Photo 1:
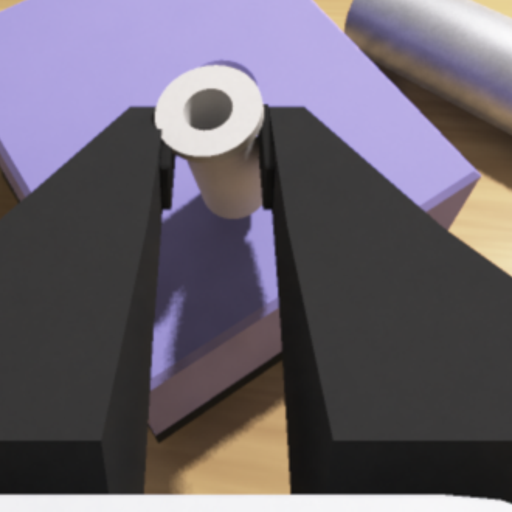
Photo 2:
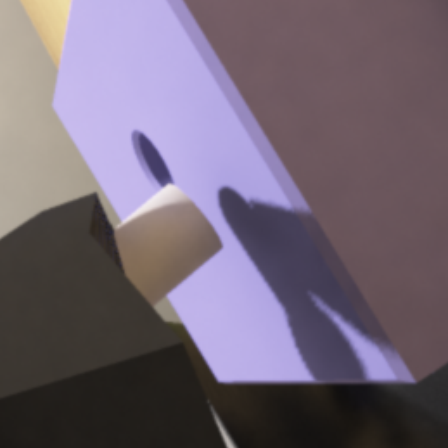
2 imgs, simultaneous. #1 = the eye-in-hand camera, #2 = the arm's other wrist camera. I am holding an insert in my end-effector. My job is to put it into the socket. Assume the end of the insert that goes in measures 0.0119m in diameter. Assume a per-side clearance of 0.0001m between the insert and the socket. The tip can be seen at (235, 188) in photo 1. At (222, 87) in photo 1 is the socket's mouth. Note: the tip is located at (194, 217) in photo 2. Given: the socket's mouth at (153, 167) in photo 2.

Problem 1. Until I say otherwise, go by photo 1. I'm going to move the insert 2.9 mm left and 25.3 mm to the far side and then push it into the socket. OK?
Not yet. Swing the insert's rear end 10.7° right, pivoting on its tip. Then make that move, and slide it straight in.
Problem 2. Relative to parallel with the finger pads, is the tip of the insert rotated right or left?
Right
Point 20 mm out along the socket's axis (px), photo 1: (223, 20)
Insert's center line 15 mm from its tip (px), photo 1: (219, 143)
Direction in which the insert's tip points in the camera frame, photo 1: [0.18, 0.52, 0.83]
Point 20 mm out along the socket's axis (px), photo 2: (51, 225)
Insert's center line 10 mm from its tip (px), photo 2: (140, 262)
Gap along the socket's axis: 5.2 mm
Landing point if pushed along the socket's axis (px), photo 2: (225, 199)
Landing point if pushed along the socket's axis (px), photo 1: (235, 201)
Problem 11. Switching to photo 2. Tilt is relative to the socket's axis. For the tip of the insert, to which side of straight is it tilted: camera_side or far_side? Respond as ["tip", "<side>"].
["tip", "camera_side"]
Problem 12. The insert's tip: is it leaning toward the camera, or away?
toward
